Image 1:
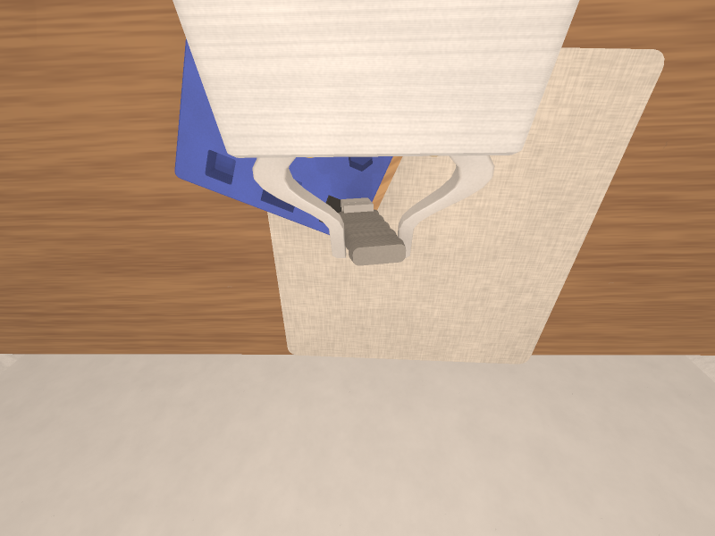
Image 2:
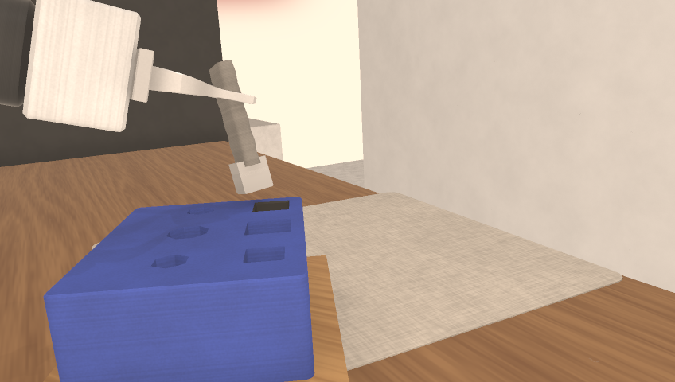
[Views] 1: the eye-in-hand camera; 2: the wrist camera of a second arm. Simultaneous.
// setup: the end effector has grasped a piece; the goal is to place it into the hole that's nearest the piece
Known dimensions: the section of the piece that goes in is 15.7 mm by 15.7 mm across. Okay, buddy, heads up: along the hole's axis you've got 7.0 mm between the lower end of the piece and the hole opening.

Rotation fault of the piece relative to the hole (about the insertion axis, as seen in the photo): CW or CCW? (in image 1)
CCW

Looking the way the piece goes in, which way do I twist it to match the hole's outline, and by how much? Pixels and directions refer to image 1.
Clockwise, 23°

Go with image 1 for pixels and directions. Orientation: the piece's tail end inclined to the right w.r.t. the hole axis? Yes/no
Yes

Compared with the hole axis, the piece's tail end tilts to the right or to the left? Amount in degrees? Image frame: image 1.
9° right

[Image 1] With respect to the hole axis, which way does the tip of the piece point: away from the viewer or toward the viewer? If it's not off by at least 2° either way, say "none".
Away

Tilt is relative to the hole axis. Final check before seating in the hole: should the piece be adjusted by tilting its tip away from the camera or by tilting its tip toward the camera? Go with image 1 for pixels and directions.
It should be adjusted by tilting its tip 10° toward the camera.

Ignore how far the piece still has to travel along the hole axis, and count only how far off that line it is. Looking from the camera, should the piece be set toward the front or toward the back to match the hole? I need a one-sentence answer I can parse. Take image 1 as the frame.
It should be set toward the back.

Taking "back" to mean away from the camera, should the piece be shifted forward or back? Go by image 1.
back
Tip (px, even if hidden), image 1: (354, 211)
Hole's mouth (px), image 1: (337, 213)
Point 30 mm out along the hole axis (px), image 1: (332, 236)
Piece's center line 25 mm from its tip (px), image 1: (361, 224)
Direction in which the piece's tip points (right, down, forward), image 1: [-0.16, -0.42, 0.90]
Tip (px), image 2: (255, 190)
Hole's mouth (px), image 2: (271, 205)
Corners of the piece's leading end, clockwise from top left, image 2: (238, 194), (263, 186), (272, 186), (246, 194)
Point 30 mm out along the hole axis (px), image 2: (266, 148)
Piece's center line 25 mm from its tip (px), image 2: (242, 144)
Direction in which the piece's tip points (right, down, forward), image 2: [0.25, 0.96, 0.12]
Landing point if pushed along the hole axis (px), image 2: (256, 202)
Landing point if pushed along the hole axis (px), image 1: (355, 207)
